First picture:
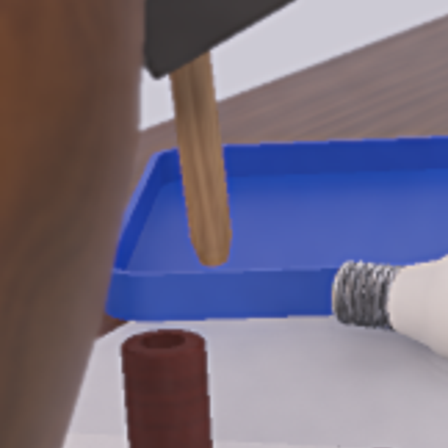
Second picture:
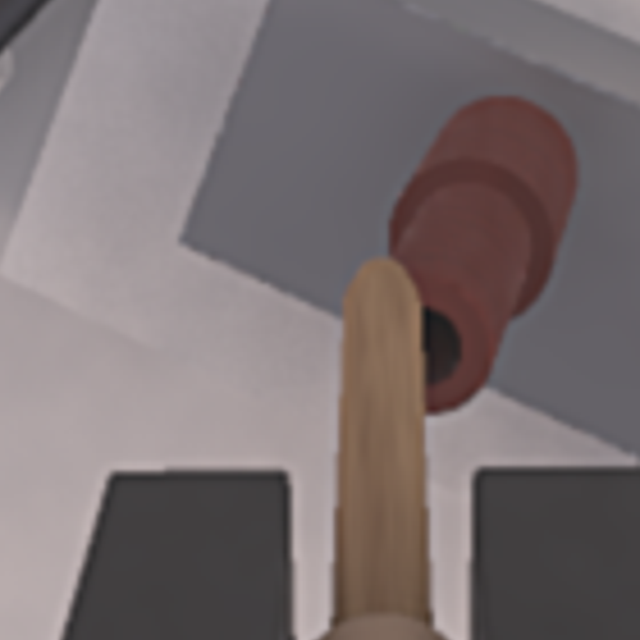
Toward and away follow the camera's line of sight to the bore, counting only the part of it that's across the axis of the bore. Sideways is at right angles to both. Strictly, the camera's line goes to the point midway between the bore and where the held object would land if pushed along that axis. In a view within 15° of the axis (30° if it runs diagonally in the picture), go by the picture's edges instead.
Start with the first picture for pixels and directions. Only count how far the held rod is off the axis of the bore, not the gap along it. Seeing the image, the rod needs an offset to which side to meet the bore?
The left
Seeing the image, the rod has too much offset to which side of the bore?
The right
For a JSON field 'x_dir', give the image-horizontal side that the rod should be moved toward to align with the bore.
left
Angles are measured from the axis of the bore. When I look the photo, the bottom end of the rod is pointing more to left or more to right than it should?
right
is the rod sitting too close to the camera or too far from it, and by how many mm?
too far from the camera, 3.7 mm
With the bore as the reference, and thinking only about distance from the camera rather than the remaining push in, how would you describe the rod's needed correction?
Closer to the camera
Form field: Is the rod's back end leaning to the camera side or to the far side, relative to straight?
The back end leans 14° to the camera side.
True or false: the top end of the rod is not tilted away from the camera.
True
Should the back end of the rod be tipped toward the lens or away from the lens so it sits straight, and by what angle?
Away from the lens, 14°
